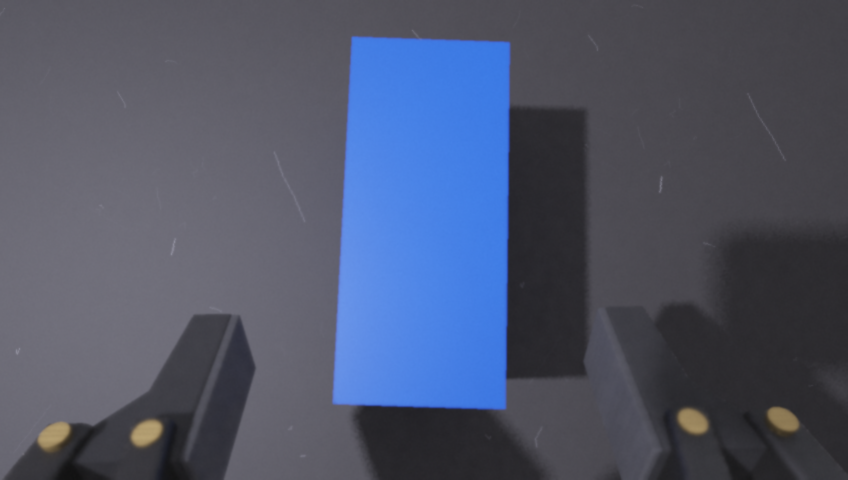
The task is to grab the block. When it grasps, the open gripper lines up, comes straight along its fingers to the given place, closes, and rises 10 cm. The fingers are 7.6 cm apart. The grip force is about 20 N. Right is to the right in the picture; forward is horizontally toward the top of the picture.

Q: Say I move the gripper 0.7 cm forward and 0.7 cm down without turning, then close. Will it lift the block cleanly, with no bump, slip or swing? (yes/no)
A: yes

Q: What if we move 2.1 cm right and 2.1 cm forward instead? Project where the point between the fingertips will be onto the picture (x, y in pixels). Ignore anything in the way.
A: (512, 243)

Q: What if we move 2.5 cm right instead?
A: (531, 338)
